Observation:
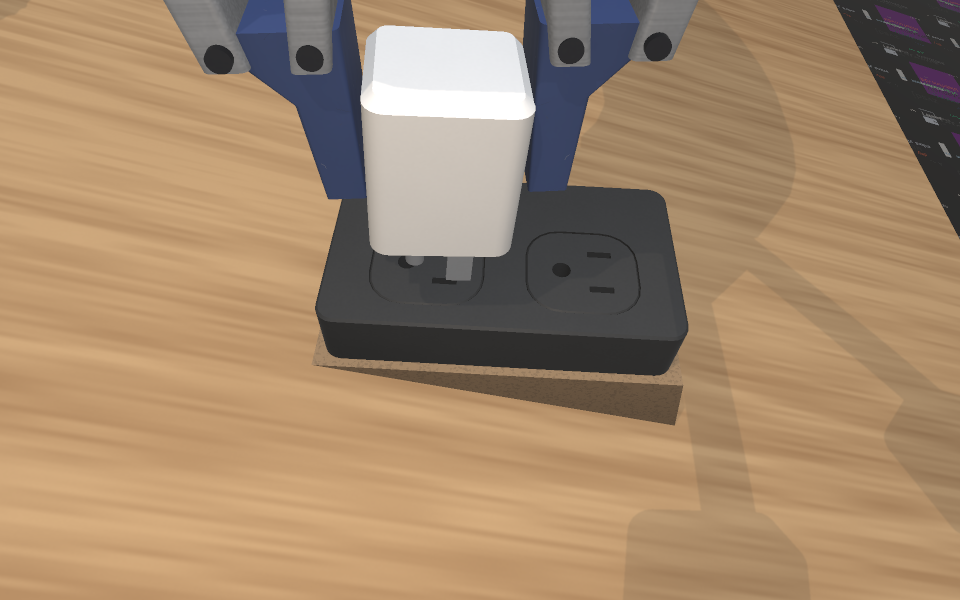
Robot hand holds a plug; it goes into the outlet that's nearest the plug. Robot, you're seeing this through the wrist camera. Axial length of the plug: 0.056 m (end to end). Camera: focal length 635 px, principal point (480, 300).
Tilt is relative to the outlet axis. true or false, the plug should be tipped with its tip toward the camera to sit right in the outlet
false

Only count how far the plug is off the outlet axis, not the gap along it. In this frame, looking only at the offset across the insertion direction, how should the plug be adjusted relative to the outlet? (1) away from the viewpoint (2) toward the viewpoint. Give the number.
1

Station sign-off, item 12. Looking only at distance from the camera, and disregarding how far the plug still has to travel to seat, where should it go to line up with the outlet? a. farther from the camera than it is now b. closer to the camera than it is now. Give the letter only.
a

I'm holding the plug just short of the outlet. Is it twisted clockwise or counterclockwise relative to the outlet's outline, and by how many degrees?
Counterclockwise, 6 degrees.

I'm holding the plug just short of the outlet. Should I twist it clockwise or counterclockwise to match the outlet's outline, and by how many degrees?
Clockwise, 6 degrees.

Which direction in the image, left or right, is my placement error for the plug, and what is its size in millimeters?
Right, 2.6 mm

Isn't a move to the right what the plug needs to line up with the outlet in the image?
No

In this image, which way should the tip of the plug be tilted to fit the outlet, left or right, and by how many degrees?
Right, 3 degrees

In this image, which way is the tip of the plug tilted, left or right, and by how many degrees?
Left, 3 degrees
